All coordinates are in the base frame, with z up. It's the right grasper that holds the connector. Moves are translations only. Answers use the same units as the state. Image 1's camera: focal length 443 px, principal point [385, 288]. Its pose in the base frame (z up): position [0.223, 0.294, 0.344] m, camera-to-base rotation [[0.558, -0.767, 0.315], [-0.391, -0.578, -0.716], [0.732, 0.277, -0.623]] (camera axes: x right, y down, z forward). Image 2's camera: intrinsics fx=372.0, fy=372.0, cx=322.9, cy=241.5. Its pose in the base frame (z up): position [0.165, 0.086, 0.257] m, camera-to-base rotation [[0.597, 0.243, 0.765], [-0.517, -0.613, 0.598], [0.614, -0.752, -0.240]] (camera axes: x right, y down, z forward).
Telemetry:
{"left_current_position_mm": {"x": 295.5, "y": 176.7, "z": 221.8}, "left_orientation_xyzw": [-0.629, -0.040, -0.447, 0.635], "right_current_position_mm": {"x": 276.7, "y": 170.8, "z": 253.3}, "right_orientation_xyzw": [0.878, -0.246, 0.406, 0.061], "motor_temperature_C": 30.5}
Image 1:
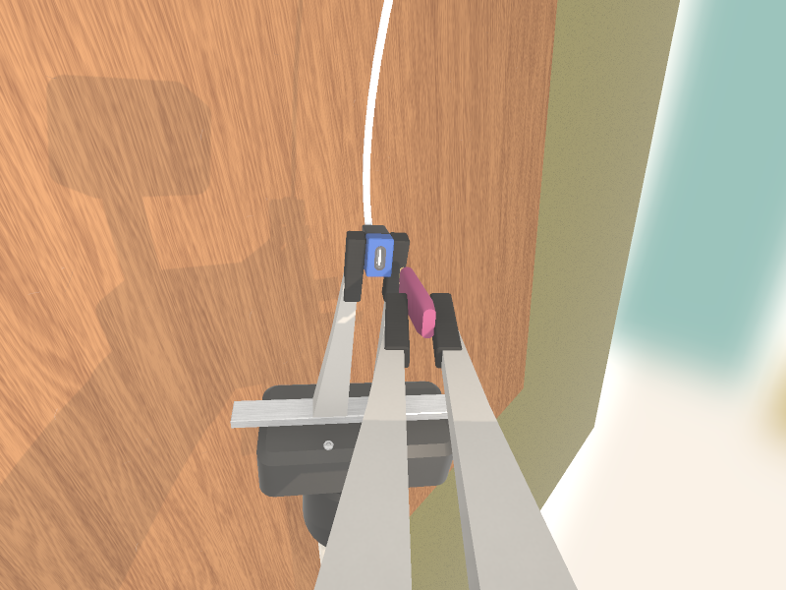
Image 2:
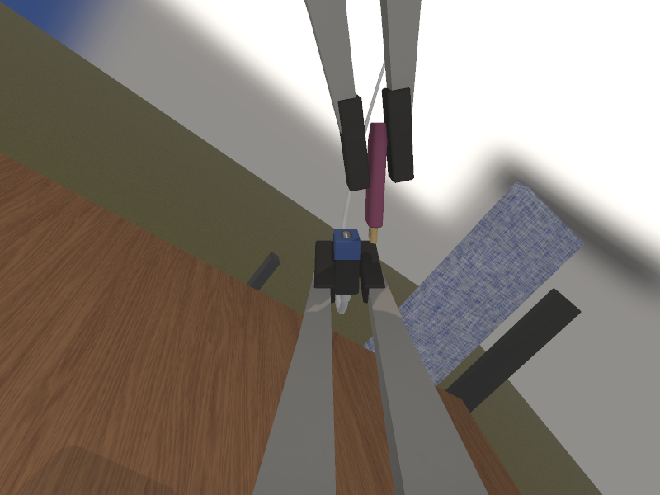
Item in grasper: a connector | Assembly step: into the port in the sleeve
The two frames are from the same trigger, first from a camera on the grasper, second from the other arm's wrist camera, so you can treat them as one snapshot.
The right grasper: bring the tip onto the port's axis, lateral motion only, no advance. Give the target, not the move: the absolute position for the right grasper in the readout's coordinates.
{"x": 275.7, "y": 181.6, "z": 247.5}
